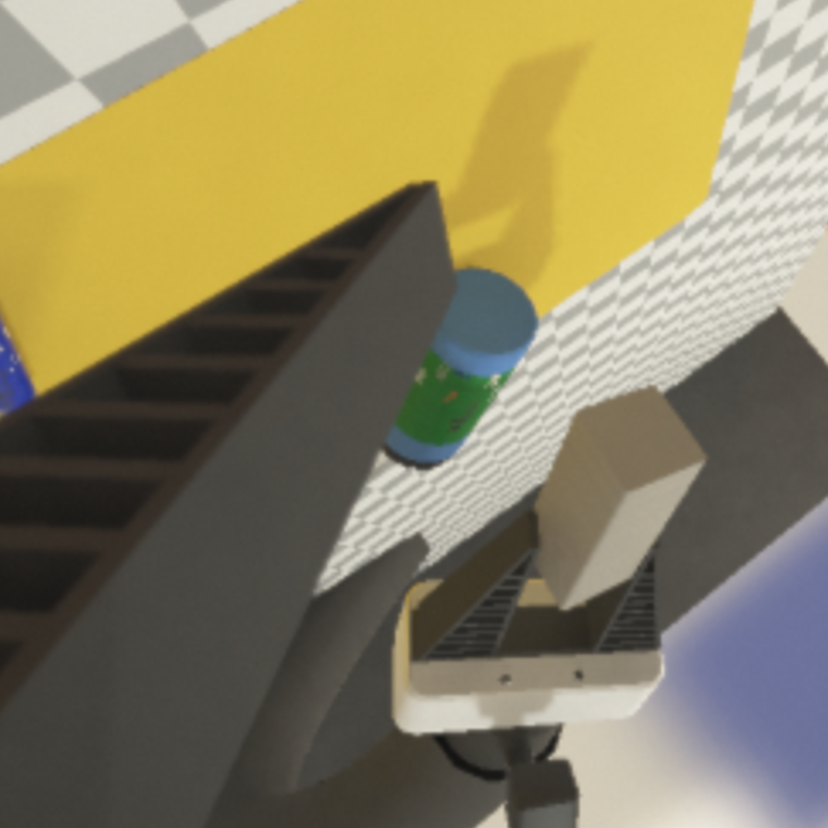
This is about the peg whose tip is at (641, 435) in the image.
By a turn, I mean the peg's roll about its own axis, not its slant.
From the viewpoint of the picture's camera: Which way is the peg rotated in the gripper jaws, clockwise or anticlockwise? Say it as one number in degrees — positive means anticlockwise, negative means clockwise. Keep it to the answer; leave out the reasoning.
+24
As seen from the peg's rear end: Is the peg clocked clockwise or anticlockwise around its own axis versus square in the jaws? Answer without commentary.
Clockwise
